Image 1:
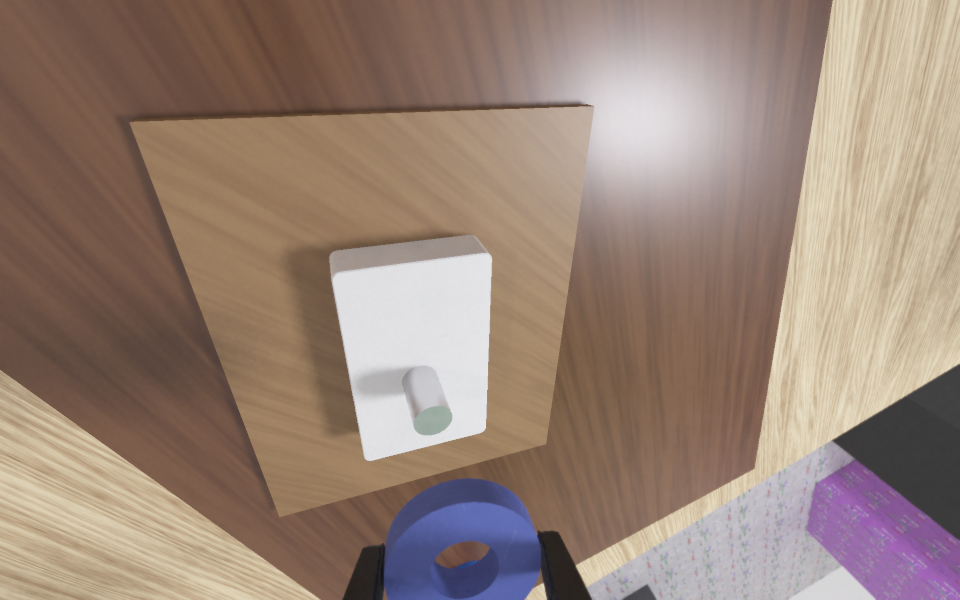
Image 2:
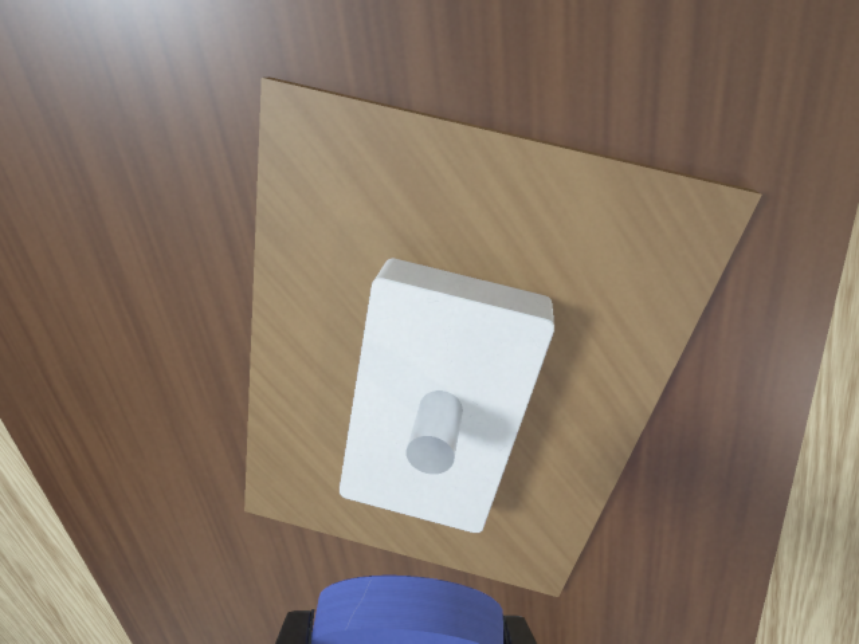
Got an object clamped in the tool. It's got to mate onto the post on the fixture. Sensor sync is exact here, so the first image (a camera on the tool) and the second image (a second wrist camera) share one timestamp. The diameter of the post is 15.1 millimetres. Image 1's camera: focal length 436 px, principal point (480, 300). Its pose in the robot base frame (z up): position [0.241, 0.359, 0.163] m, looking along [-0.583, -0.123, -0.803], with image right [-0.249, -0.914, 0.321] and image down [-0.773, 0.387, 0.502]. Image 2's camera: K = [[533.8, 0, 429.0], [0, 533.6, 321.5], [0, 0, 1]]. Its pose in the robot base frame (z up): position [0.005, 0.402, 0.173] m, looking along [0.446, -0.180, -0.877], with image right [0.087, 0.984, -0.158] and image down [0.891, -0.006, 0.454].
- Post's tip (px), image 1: (433, 421)
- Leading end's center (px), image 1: (460, 541)
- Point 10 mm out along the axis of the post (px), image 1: (439, 441)
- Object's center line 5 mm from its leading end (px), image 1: (462, 555)
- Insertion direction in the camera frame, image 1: [-0.32, -0.50, 0.80]
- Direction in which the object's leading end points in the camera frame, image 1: [-0.17, -0.25, 0.95]
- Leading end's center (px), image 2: (410, 607)
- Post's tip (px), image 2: (430, 455)
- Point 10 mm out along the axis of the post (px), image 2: (424, 478)
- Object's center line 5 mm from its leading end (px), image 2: (408, 631)
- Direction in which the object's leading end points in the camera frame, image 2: [0.06, -0.72, 0.69]
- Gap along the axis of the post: 48.0 mm
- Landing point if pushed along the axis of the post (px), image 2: (440, 463)
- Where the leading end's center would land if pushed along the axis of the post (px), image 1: (423, 419)
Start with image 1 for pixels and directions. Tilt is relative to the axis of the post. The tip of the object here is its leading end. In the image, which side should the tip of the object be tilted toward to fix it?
Left
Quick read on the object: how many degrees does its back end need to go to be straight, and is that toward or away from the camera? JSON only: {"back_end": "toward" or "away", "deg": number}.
{"back_end": "away", "deg": 18.5}
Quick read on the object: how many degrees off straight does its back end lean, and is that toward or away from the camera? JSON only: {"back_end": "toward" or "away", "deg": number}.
{"back_end": "toward", "deg": 18.5}
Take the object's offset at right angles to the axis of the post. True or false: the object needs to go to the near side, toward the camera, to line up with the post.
False
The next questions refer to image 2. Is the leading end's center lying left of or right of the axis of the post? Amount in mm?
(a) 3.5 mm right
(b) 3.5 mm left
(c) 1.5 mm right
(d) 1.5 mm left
a
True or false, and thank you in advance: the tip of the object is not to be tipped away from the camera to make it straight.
False
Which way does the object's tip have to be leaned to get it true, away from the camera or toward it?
Away
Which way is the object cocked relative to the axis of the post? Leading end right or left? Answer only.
Left
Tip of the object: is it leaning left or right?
Left.
